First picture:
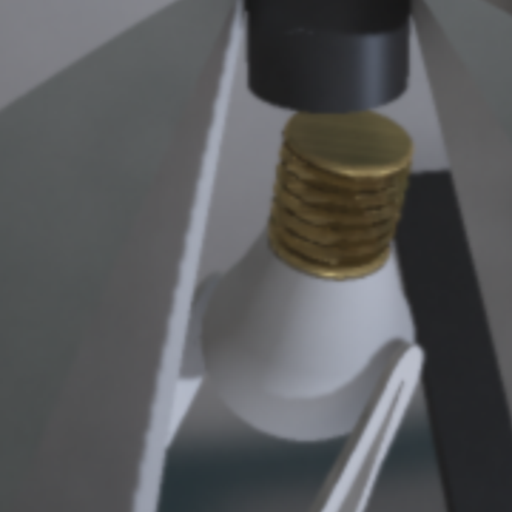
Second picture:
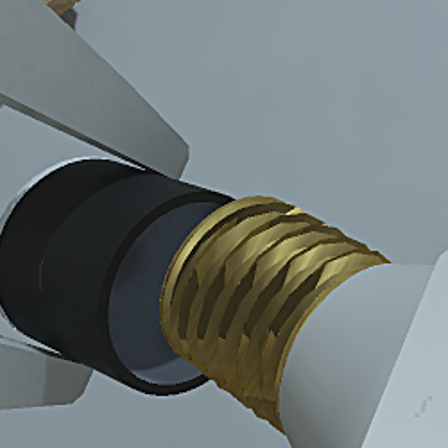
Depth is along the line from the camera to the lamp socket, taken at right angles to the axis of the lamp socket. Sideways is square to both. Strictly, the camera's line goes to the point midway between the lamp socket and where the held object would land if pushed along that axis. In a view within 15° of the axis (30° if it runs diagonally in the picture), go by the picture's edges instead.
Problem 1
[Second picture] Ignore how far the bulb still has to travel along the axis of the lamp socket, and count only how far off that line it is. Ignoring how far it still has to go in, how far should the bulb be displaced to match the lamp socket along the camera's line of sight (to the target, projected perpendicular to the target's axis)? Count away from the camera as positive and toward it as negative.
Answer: +2 mm
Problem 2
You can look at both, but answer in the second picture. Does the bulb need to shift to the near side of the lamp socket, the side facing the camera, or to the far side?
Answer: far
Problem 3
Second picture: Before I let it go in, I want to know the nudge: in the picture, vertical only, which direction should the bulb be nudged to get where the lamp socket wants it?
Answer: Down
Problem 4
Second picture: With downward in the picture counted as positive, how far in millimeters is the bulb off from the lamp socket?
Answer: -4 mm
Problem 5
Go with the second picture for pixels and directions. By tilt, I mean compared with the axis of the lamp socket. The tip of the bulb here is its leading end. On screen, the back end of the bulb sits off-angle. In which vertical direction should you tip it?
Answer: Up
